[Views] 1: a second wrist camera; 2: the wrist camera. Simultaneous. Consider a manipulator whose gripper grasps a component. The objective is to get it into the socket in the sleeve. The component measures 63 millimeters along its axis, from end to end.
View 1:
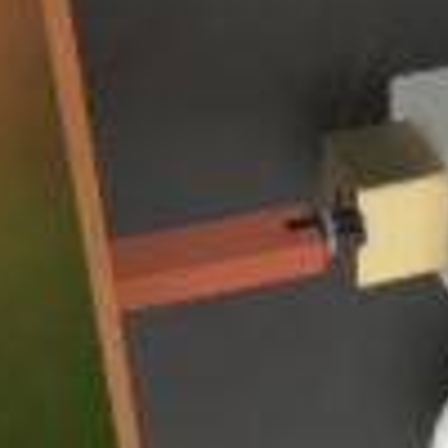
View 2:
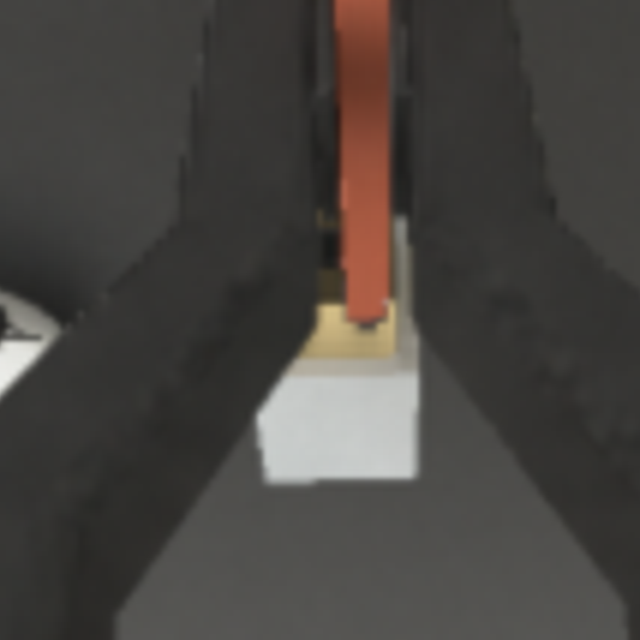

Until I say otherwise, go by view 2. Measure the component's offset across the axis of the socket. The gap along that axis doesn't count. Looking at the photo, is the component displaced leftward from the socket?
No
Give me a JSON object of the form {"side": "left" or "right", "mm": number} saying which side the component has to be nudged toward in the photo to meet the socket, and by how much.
{"side": "left", "mm": 3}
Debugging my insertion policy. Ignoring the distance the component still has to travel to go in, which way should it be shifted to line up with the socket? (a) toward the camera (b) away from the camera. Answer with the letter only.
b
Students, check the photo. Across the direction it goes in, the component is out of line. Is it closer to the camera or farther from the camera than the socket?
Closer
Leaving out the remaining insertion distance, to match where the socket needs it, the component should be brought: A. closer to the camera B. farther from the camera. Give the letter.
B
